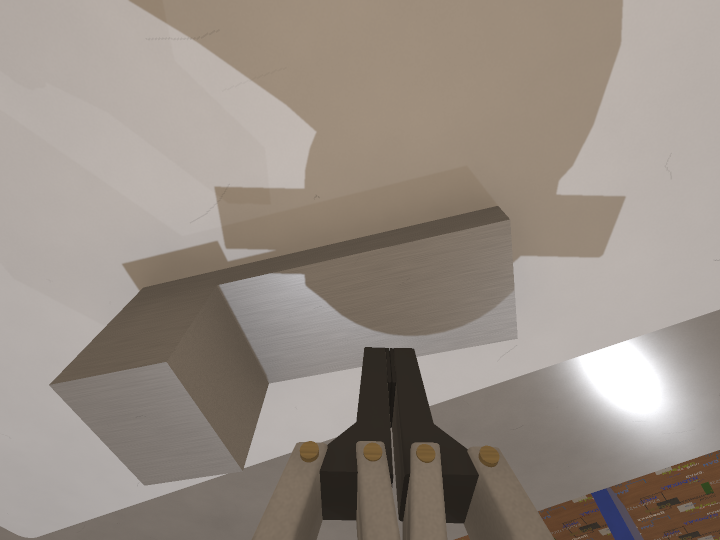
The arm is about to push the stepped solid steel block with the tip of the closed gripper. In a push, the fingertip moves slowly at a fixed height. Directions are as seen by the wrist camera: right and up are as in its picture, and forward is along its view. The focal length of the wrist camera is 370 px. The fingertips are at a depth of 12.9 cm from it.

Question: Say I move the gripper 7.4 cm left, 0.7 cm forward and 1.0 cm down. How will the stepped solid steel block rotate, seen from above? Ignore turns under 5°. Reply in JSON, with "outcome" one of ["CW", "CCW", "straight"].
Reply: {"outcome": "straight"}

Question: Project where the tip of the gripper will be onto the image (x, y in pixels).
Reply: [185, 393]
